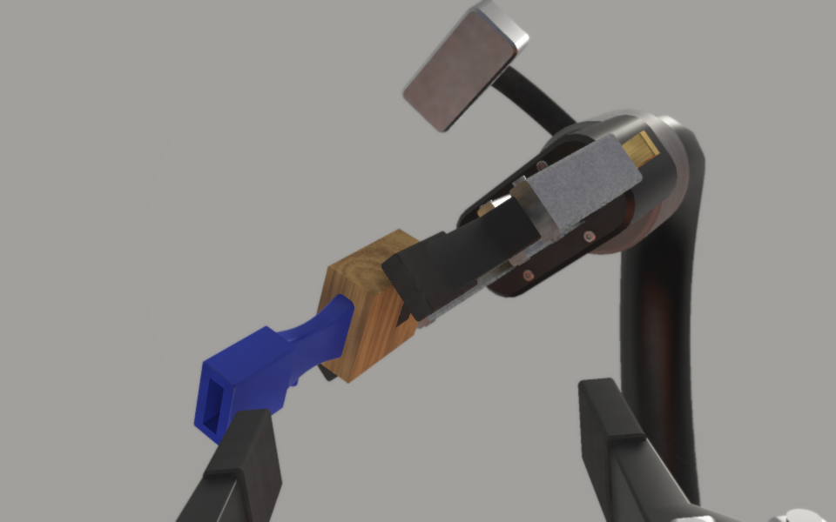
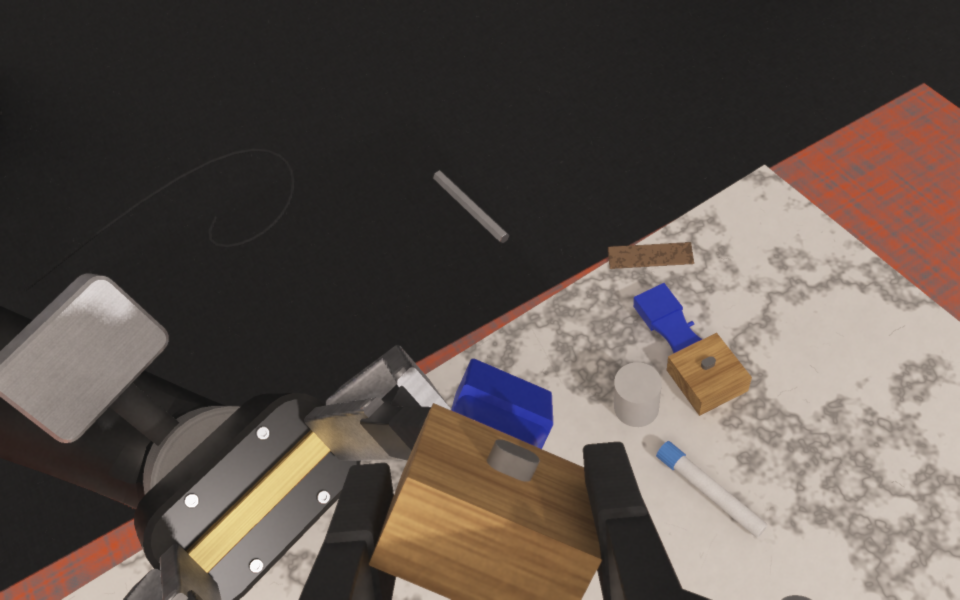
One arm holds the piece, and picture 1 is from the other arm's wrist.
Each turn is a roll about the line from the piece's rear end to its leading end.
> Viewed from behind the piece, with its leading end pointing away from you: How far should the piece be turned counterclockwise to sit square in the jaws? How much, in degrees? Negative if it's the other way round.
29.0
